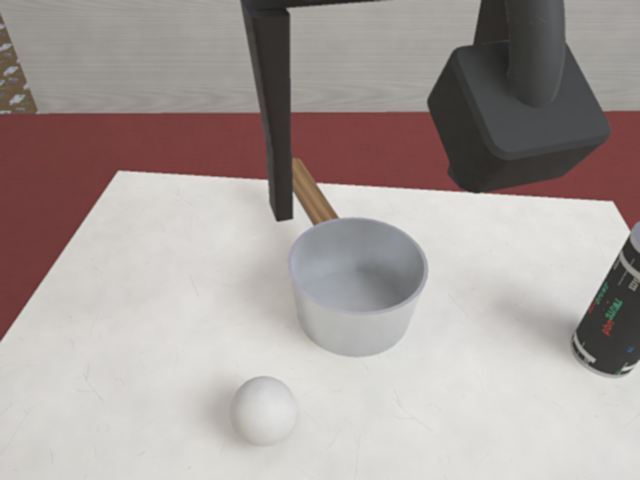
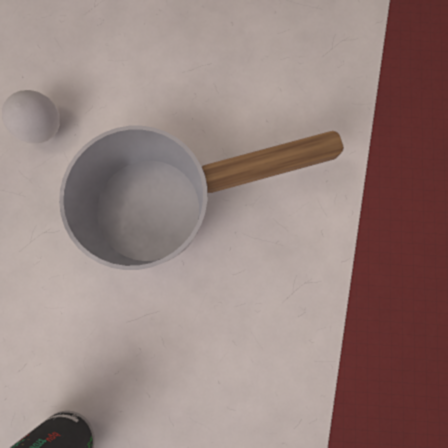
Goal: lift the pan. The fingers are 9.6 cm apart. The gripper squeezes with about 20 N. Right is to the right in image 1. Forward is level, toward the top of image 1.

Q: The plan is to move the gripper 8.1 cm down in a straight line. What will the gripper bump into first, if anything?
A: Nothing
